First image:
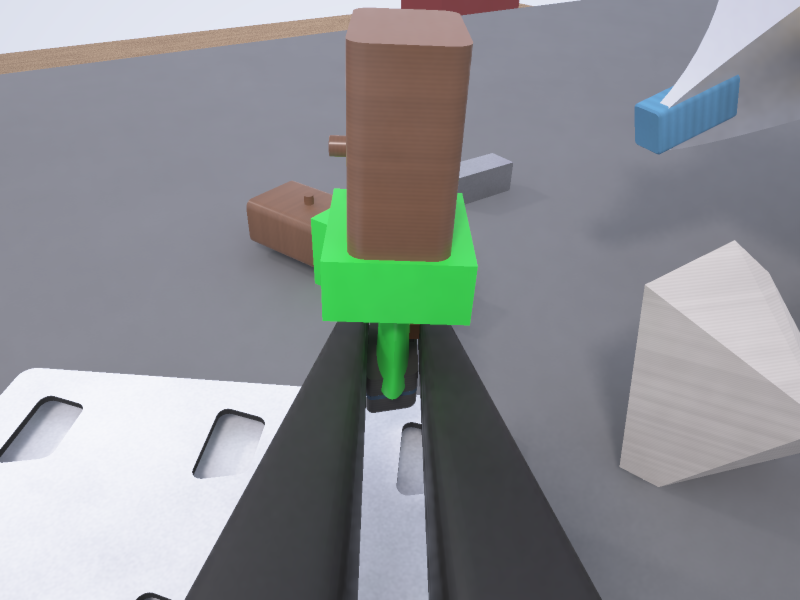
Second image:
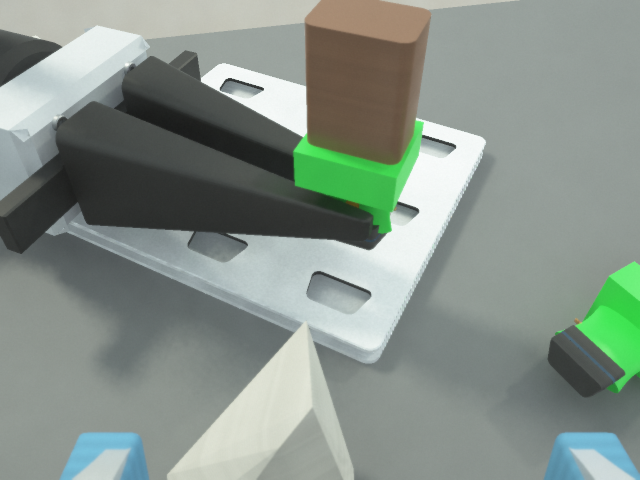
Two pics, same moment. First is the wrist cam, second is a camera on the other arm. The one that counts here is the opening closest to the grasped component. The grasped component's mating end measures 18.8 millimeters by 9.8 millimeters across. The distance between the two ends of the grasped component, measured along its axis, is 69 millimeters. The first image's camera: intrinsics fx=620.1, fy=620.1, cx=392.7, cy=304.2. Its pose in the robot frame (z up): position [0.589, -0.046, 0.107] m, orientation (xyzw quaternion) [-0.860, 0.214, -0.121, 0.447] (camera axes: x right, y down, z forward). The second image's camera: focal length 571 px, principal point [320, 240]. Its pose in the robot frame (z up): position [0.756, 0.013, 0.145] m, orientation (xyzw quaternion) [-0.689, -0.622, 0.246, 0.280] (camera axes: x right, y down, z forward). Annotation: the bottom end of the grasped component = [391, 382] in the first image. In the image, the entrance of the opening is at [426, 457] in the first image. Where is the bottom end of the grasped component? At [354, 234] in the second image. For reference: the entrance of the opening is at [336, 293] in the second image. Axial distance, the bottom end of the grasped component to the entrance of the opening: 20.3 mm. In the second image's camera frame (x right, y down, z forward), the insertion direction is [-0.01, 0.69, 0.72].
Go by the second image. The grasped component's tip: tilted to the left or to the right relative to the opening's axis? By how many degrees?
right, 1 degree

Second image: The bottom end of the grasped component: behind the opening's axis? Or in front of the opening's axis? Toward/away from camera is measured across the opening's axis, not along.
behind

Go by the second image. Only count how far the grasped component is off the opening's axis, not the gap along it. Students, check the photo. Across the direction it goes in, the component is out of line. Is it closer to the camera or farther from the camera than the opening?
Farther

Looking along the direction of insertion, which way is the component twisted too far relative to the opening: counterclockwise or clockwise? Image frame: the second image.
counterclockwise

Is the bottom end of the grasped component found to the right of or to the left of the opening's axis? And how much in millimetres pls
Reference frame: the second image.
right, 4.6 mm

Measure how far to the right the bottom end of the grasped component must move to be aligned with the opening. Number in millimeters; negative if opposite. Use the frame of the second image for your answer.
-4.6

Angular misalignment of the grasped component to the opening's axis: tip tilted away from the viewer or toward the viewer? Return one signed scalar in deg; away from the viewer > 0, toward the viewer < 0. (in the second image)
+1

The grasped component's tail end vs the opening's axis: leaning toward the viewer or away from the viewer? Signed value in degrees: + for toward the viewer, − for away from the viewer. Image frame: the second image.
+1
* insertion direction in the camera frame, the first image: [-0.02, 0.82, 0.57]
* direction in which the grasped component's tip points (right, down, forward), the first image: [-0.04, 0.82, 0.57]
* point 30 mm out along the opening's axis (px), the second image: [339, 227]
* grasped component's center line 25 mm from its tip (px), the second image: [358, 171]
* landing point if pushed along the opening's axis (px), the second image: [351, 277]
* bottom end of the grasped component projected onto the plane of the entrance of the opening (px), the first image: [389, 450]

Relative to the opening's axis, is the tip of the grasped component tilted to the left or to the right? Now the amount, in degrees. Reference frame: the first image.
left, 1 degree
